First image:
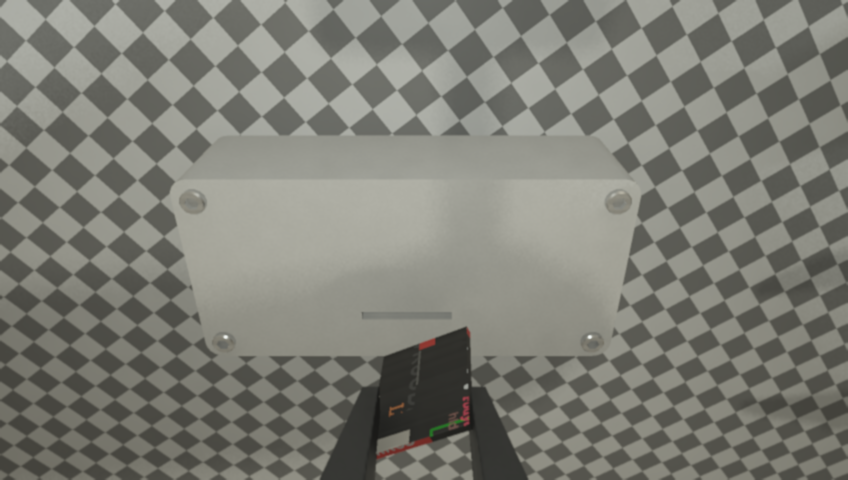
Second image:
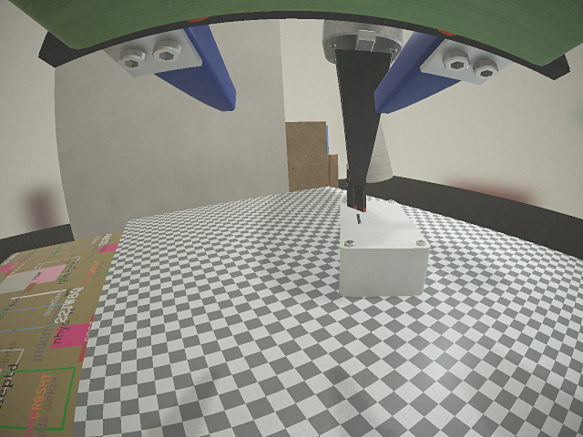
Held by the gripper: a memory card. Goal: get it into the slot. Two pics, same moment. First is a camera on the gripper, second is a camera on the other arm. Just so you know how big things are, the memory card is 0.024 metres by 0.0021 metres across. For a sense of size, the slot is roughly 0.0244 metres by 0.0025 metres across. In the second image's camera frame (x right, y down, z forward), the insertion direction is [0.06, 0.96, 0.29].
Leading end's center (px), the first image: (426, 343)
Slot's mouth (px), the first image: (406, 315)
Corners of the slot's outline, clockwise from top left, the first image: (361, 311), (452, 311), (451, 319), (362, 319)
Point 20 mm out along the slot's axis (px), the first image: (404, 366)
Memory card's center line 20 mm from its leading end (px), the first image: (421, 400)
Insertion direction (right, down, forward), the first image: [0.00, -0.49, 0.87]
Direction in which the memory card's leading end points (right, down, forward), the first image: [0.05, -0.49, 0.87]
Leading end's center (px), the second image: (356, 209)
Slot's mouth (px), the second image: (358, 218)
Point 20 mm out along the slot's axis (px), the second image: (359, 192)
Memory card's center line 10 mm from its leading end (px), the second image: (356, 195)
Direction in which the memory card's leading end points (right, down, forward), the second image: [0.05, 0.97, 0.24]
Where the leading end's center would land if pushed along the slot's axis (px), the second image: (355, 220)
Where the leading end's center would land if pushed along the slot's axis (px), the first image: (426, 322)

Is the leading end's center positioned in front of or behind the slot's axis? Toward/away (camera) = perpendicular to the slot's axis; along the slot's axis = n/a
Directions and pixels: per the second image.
In front

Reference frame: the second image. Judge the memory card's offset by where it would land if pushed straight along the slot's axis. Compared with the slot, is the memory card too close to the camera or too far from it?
Too close

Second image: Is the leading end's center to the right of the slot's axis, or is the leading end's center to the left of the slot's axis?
Left

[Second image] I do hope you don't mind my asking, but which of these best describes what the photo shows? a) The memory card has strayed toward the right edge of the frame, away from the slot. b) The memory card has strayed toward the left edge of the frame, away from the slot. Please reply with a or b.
b

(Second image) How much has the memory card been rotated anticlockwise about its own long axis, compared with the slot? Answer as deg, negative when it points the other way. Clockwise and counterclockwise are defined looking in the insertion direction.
27

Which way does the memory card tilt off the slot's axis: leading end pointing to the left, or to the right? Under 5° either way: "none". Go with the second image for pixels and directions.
none

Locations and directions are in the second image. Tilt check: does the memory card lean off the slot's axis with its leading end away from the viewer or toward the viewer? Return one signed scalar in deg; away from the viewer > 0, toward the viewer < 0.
-3

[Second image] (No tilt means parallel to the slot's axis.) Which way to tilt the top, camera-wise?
Toward the camera.

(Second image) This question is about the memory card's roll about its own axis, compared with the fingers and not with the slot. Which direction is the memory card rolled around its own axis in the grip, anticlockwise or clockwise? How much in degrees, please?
27° anticlockwise
